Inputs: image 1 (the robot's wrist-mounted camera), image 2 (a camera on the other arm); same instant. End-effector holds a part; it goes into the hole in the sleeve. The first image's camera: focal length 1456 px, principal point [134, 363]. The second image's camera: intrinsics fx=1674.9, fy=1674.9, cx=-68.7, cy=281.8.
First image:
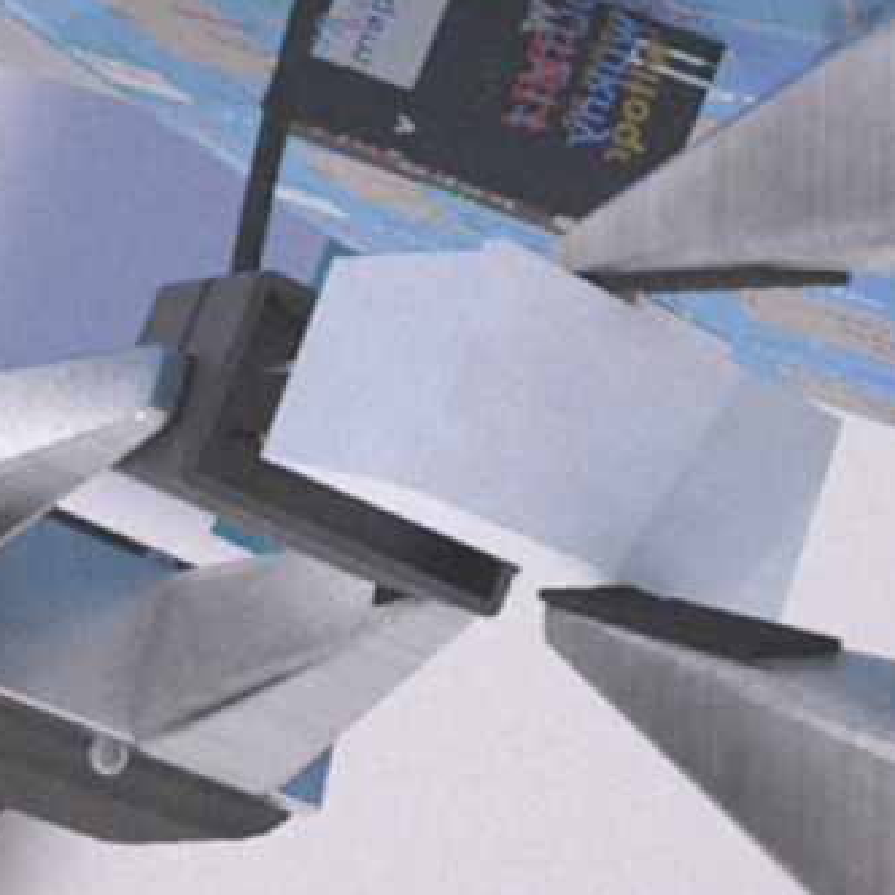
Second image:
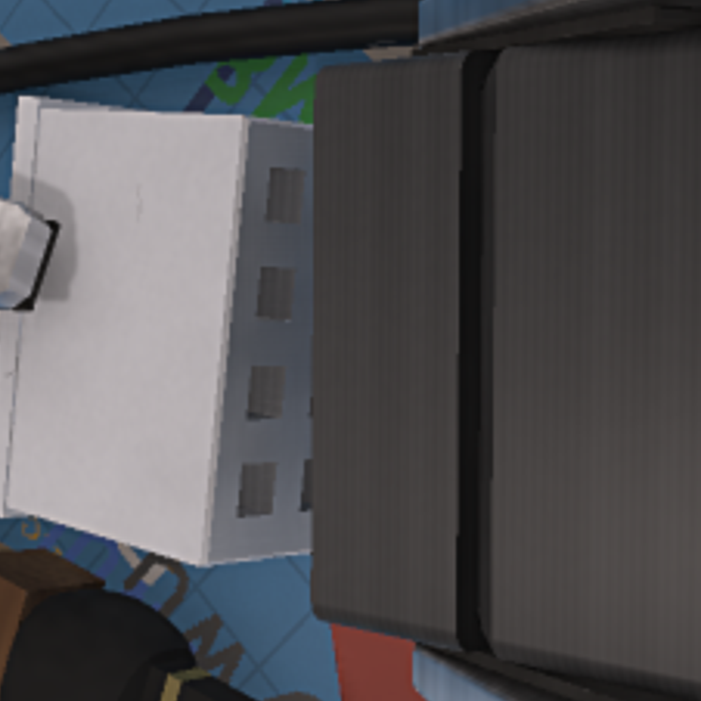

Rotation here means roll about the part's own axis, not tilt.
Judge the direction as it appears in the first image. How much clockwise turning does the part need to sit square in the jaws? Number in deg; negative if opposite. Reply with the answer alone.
-21

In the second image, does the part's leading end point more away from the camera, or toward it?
toward

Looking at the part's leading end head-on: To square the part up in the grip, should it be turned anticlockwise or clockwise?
clockwise

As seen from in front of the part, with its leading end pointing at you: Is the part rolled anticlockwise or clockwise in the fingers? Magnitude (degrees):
21° anticlockwise
